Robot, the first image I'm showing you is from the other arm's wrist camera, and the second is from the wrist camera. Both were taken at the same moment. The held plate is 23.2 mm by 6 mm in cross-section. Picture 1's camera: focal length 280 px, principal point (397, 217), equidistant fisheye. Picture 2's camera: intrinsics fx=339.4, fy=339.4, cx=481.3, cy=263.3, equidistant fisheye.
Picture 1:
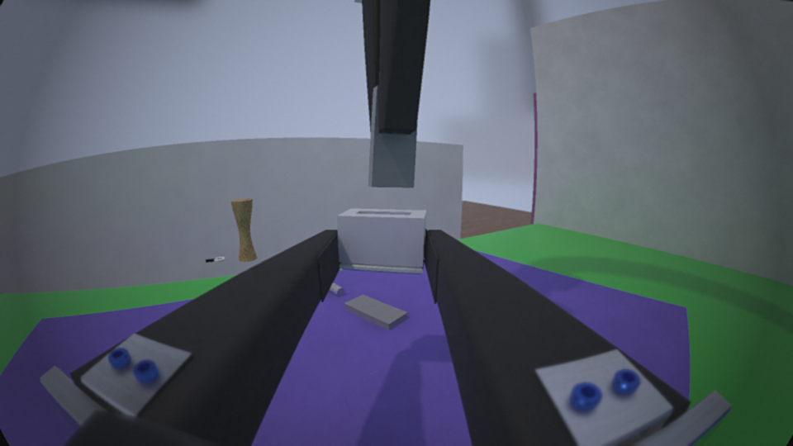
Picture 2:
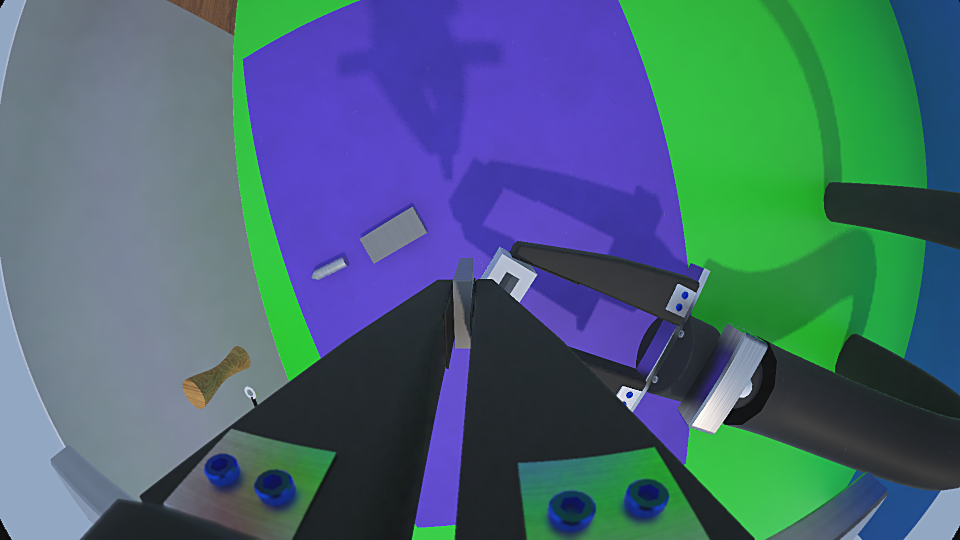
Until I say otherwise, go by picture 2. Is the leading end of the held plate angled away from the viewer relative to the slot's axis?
yes
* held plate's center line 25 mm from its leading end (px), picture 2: (465, 295)

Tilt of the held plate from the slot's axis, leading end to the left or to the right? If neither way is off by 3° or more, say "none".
none

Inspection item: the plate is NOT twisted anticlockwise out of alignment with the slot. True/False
False
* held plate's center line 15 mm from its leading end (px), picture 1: (392, 158)
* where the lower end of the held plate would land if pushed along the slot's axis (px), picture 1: (391, 206)
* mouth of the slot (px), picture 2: (500, 295)
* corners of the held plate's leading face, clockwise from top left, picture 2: (460, 257), (473, 257), (473, 305), (461, 306)
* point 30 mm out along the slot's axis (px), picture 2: (503, 316)
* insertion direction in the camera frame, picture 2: [0.00, -0.20, 0.98]
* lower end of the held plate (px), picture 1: (391, 187)
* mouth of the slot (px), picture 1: (383, 212)

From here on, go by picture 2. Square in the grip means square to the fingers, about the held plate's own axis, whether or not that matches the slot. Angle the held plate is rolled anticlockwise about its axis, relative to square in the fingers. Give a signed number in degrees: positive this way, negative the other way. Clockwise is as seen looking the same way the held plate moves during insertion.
0.0

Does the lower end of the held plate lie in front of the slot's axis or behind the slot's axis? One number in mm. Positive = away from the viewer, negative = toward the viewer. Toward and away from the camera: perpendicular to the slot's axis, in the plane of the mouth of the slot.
-10.1

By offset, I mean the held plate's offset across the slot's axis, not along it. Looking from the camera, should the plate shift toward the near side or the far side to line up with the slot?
Far side
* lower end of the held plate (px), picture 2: (466, 282)
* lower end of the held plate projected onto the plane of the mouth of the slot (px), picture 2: (467, 276)
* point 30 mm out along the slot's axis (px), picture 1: (383, 146)

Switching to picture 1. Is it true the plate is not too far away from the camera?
No
